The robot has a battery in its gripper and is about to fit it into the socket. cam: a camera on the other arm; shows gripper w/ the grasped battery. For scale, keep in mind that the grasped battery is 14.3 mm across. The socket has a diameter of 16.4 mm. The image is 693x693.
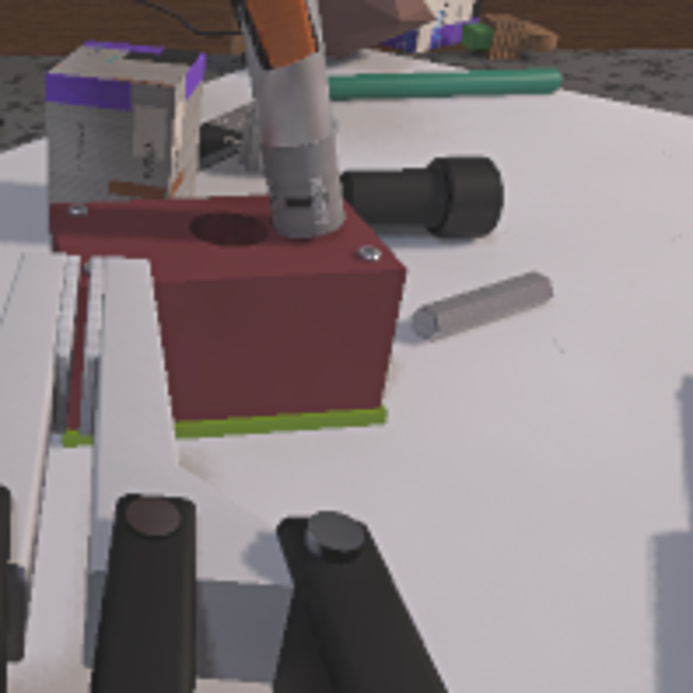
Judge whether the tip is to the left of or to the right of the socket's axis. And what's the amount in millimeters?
16.0 mm right
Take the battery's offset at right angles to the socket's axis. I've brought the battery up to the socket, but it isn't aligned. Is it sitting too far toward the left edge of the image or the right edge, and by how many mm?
The right edge, 16.0 mm
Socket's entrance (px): x=228, y=229
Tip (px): x=308, y=223
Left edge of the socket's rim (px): x=189, y=224
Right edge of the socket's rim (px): x=268, y=233
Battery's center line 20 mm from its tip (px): x=295, y=133
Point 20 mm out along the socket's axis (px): x=237, y=138
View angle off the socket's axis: 64 degrees
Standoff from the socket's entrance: 1.7 mm
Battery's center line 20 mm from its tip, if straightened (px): x=321, y=132
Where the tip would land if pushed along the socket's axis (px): x=307, y=230
